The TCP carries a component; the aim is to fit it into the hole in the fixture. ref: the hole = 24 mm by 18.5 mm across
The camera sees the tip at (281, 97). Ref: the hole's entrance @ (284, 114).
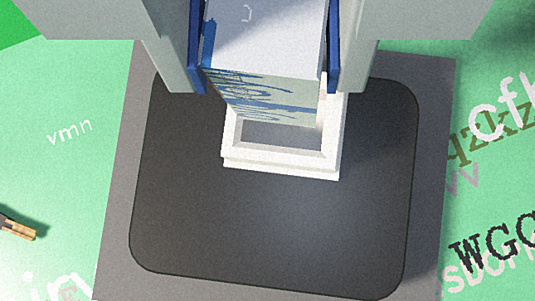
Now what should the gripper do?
It's lined up and straight, so guide it straight in.

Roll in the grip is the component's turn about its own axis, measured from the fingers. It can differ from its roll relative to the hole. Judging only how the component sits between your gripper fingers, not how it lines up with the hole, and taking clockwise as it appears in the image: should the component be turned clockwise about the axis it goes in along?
No

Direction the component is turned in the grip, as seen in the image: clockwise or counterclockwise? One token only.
clockwise
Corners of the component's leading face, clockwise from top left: (249, 69), (318, 77), (313, 125), (242, 117)
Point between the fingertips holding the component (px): (267, 53)
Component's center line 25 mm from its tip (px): (277, 82)
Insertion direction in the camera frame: [0.02, 0.18, 0.98]
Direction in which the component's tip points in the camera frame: [0.02, 0.18, 0.98]

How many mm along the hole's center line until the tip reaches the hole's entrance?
Unclear when looking along the axis: about 26 to 50 mm. A look from the side would settle it.
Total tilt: 0°
